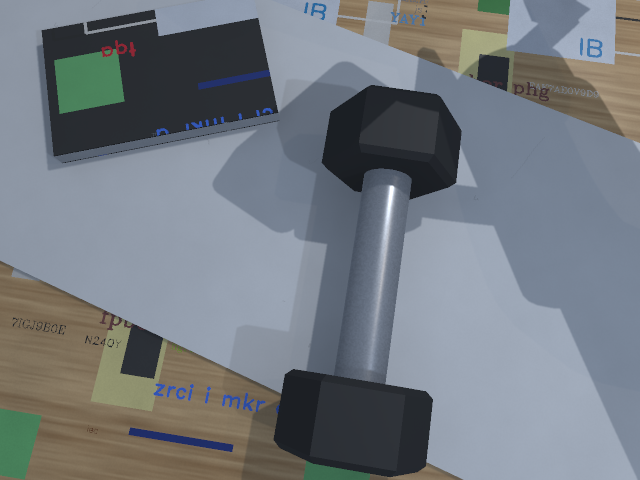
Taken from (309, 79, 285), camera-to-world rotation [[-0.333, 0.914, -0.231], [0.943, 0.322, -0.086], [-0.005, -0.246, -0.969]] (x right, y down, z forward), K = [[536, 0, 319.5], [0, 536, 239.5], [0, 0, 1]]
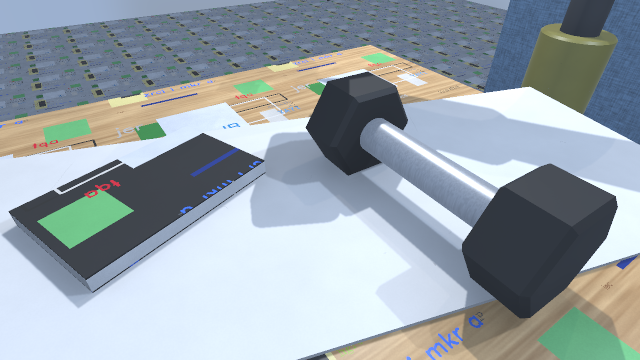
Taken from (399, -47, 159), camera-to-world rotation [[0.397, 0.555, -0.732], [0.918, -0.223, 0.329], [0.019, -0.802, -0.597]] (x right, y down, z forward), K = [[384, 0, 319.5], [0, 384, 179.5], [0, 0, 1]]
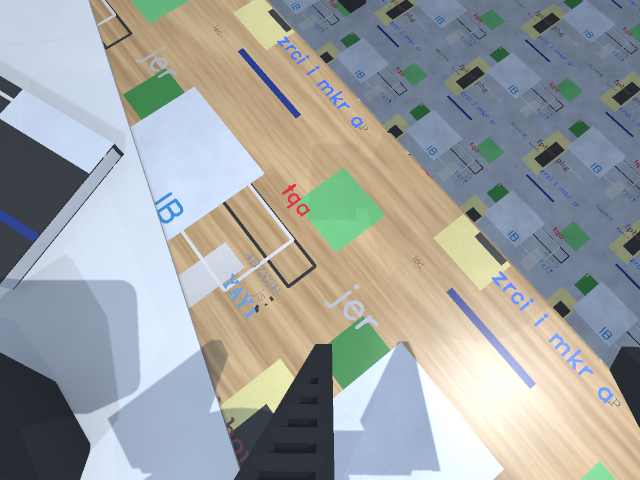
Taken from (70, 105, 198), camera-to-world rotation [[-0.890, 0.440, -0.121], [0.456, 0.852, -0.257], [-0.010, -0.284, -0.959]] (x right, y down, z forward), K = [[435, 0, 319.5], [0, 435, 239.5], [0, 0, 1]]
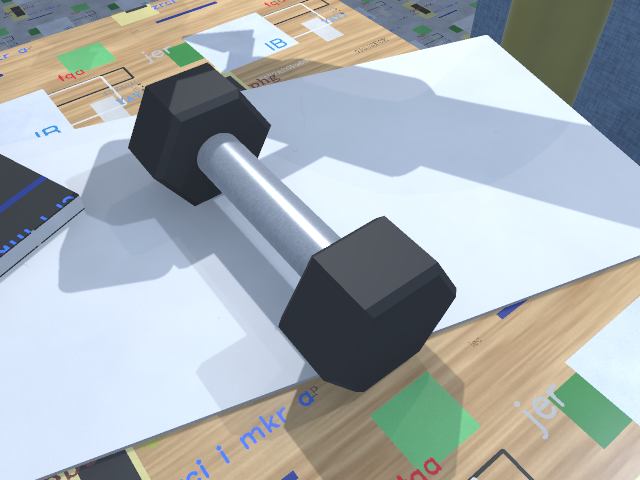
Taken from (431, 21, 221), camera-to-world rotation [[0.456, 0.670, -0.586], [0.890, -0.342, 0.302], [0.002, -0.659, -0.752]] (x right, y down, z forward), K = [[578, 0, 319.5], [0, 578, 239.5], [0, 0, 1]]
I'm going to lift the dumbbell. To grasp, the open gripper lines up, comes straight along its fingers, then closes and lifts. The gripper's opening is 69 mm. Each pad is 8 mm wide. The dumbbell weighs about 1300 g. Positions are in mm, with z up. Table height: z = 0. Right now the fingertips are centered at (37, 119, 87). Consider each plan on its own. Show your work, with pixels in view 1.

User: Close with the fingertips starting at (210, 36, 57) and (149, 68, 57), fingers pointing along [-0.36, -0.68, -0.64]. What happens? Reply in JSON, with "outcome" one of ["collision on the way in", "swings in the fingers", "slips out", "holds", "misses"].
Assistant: Open fingertips: (305, 134) and (410, 45)
Their height above the table: 57 mm
Way in: clear.
The fingers overlap it by 9 mm from their tips.
They meet a corner or a slope.
That's too steep for friction to hold.
Answer: {"outcome": "slips out"}

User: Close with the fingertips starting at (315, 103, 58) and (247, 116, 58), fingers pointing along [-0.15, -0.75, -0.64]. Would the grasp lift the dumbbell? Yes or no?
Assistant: Open fingertips: (373, 409) and (451, 265)
Their height above the table: 58 mm
Way in: a finger hits the dumbbell at (389, 419).
Answer: No
